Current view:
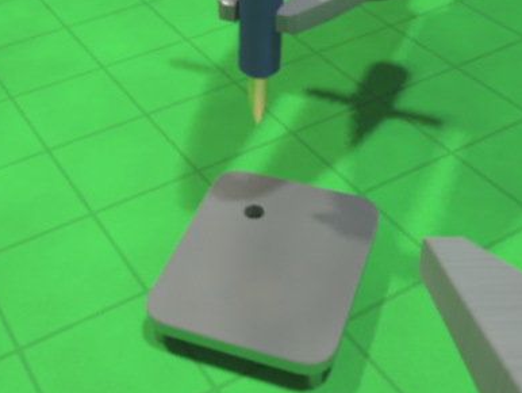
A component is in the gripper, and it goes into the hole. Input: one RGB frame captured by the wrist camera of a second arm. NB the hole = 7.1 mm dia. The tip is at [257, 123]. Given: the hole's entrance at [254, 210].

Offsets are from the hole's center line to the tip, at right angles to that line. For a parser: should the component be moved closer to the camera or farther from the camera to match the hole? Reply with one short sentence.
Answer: It should be moved closer to the camera.
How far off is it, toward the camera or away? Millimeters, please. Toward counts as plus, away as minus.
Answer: -3 mm
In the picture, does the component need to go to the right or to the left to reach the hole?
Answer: It needs to go to the left.
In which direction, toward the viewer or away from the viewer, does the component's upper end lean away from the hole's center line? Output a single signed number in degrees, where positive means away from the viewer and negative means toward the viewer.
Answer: 0
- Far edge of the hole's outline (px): [254, 203]
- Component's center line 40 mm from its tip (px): [261, 12]
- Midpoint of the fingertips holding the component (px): [255, 18]
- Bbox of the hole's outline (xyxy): [243, 203, 264, 218]
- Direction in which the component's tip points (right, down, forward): [0.01, 0.81, 0.59]
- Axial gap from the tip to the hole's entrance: 34 mm
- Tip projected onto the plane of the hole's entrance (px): [258, 204]
